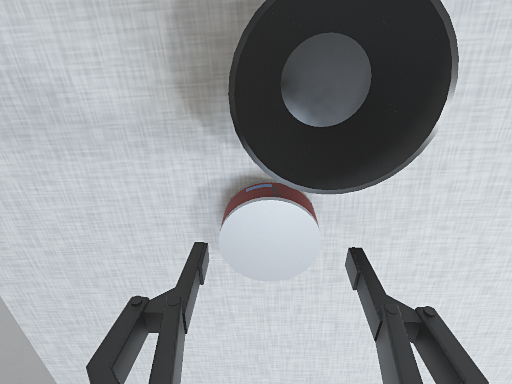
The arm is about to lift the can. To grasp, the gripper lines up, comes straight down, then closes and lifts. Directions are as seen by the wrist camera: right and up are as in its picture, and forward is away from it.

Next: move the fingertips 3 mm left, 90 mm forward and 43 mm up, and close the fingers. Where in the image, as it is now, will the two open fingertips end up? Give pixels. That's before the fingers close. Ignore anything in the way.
[221, 179] and [310, 182]

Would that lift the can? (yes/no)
no

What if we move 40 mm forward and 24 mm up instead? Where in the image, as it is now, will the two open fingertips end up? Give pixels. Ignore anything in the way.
[218, 203] and [328, 207]

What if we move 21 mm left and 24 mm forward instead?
[180, 244] and [300, 248]

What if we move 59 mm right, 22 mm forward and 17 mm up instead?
[310, 216] and [431, 219]

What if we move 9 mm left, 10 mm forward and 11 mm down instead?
[196, 266] and [325, 271]

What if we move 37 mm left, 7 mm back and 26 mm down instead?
[134, 303] and [277, 309]

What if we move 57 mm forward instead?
[220, 236] and [323, 239]

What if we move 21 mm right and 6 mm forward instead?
[248, 249] and [380, 254]

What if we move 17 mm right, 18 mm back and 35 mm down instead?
[239, 330] and [393, 336]
